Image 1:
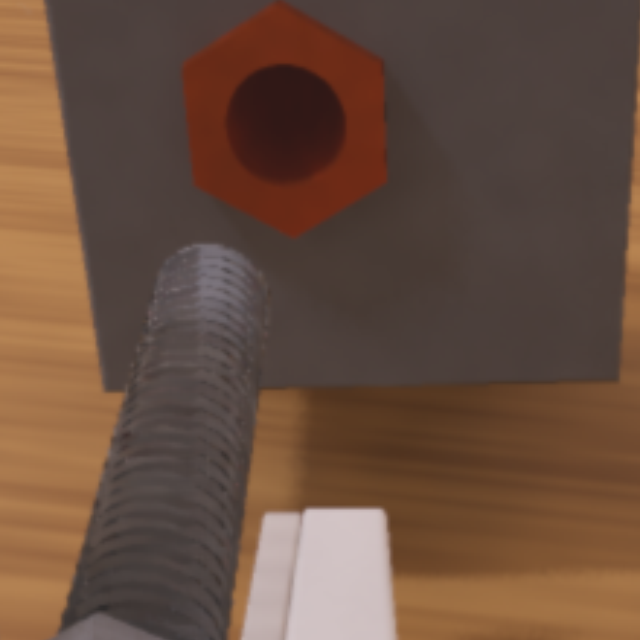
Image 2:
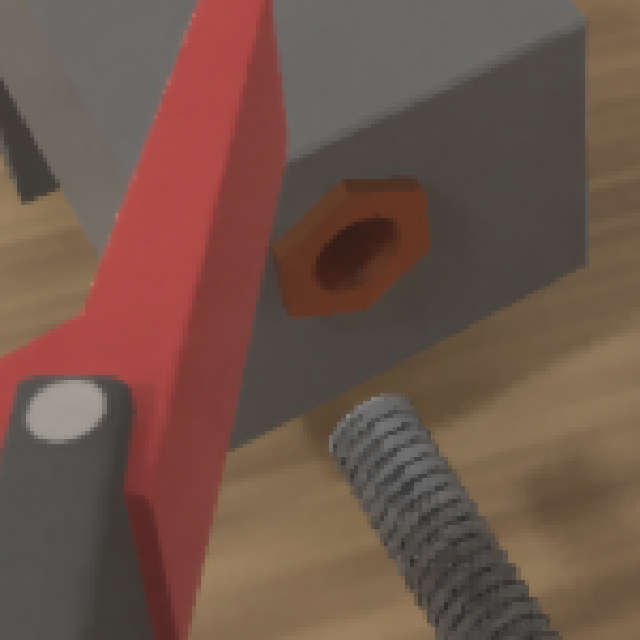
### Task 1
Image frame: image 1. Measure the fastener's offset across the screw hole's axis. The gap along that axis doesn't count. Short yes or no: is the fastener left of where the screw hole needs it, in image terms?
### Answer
Yes
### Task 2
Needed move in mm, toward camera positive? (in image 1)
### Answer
11.3 mm
